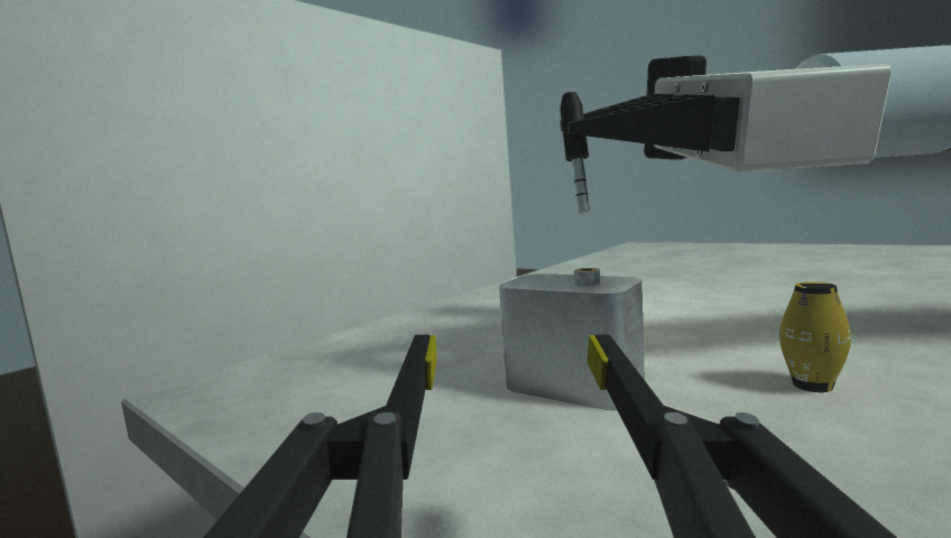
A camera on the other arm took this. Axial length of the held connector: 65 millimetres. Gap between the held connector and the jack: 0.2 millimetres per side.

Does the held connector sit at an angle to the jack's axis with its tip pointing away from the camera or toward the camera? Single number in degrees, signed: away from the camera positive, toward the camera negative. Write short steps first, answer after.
If it were straight, the held connector would be seen about 86° from end-on
It's seen about 101° from end-on
Its tail end leans 101 - 86 = 15° away from the camera, so its tip points toward the camera
So: -15
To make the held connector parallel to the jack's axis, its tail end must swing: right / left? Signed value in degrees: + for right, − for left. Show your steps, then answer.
Tip at (584, 212)
50 mm back along its center line: (572, 122)
If it were straight, that would be at (579, 115)
The difference has a component of 7.1 px left
At about 1.94 px/mm, that's 7.1 / 1.94 = 3.7 mm
Its tail end leans asin(3.7 / 50) = 4° that way, so its tip points right
So: +4
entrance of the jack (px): (586, 269)
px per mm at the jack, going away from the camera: 0.3
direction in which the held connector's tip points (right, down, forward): [0.10, 0.99, -0.10]
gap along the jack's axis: 30.8 mm
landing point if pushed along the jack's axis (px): (586, 269)
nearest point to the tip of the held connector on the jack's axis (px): (583, 212)
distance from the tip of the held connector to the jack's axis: 0.1 mm
